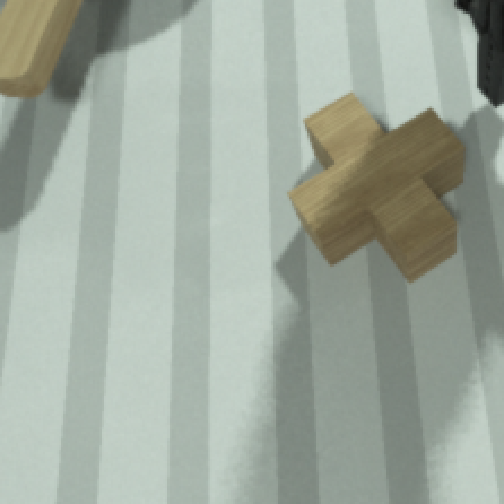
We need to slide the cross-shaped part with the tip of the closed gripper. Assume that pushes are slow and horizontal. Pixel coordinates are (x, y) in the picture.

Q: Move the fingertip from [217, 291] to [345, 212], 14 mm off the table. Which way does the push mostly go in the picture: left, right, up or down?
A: right

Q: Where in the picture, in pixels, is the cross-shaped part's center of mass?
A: [380, 187]

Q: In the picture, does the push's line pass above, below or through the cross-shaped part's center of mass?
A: Through it

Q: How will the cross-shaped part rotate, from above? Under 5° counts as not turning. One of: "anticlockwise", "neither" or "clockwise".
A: neither
